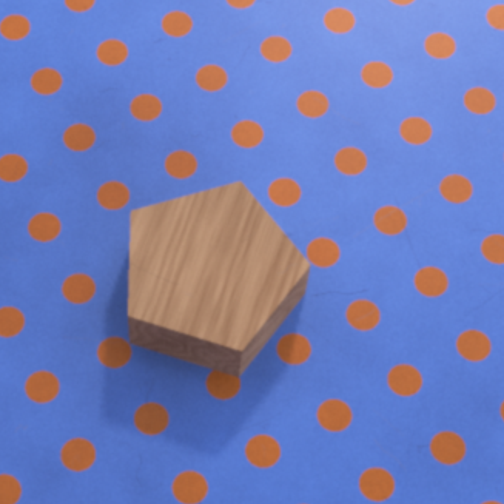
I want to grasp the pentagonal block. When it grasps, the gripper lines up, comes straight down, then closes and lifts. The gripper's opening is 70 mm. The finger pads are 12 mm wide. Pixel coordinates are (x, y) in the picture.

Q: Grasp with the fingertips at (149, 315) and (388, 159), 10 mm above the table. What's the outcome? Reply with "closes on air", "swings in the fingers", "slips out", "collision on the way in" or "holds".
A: collision on the way in
